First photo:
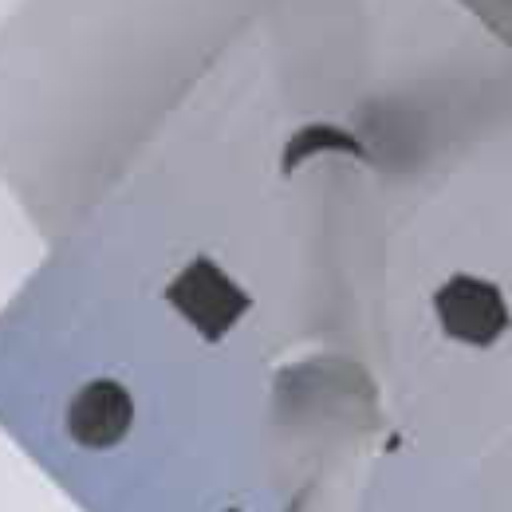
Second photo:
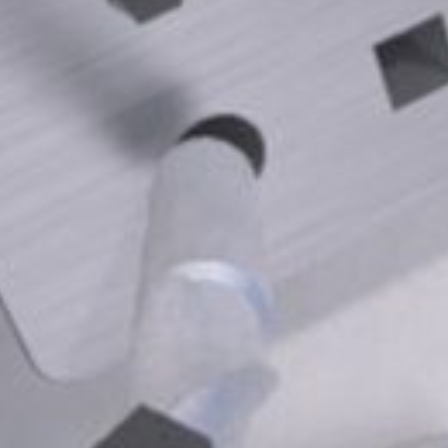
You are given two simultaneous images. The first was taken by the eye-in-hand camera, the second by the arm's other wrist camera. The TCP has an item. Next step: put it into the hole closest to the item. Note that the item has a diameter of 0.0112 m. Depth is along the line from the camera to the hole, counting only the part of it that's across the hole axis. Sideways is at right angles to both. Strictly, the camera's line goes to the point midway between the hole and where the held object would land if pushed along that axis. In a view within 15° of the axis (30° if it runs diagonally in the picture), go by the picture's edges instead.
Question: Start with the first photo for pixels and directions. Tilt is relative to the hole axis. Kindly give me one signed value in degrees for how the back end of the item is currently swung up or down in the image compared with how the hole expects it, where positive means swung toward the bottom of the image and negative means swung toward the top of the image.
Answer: +17°

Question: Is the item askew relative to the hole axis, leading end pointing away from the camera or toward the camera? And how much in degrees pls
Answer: 14° away

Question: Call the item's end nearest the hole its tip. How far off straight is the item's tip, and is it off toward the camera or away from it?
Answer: 14°, away from the camera

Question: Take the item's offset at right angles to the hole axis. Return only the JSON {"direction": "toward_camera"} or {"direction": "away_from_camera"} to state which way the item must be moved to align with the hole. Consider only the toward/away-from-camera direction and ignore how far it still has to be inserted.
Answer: {"direction": "away_from_camera"}
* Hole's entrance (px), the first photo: (325, 169)
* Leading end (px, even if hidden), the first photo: (333, 191)
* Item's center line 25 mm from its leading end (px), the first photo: (330, 298)
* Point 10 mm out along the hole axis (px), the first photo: (291, 202)
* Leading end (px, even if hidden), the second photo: (204, 187)
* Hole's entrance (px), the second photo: (218, 160)
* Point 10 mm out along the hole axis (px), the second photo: (249, 199)
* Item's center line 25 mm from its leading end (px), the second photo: (204, 260)
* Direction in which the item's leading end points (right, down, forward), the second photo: [0.00, -0.17, 0.99]
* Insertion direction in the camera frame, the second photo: [-0.32, -0.34, 0.88]
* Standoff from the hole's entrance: 8 mm
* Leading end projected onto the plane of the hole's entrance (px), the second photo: (181, 156)
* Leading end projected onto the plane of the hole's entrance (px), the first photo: (359, 164)

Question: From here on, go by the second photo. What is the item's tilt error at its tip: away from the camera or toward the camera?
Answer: The tip is off by 20° away from the camera.

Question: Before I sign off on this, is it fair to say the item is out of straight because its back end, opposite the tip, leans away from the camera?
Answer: No
